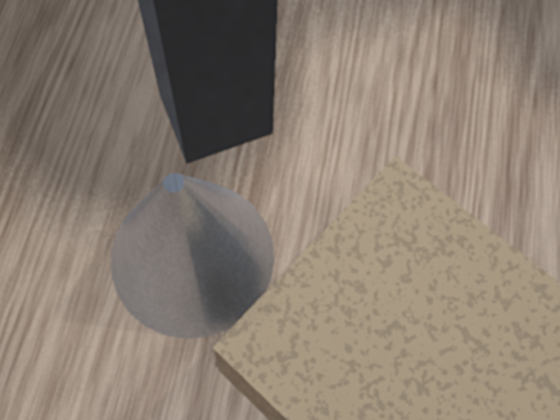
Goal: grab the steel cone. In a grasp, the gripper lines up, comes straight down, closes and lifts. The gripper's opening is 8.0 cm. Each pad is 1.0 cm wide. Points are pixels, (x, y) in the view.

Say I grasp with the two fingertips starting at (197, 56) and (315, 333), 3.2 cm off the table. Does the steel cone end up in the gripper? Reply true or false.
false
